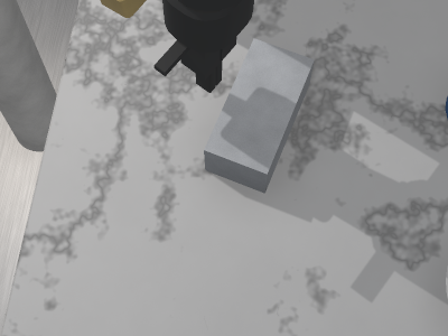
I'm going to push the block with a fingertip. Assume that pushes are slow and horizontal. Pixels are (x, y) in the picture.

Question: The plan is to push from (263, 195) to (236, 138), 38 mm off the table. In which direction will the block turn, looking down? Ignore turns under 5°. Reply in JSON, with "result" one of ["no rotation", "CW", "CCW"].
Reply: {"result": "CW"}
